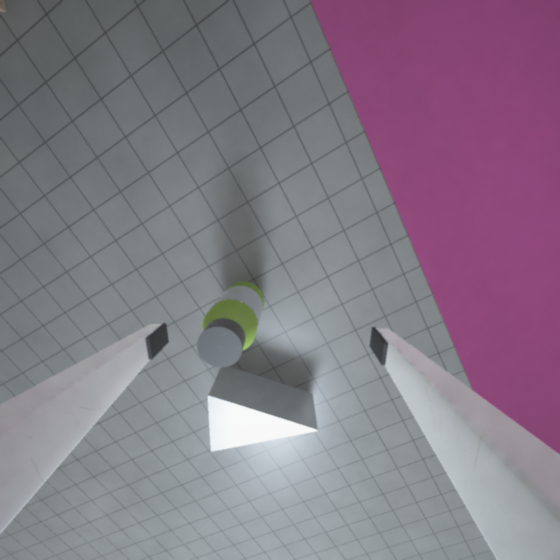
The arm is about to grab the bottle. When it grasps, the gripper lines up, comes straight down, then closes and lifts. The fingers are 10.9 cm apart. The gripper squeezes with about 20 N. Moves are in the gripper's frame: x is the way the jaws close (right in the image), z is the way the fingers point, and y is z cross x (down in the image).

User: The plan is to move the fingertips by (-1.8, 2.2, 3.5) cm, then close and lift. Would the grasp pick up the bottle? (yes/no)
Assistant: yes

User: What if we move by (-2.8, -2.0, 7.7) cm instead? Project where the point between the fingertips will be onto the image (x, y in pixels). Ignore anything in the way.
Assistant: (241, 267)

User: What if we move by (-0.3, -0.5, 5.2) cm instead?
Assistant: (269, 294)
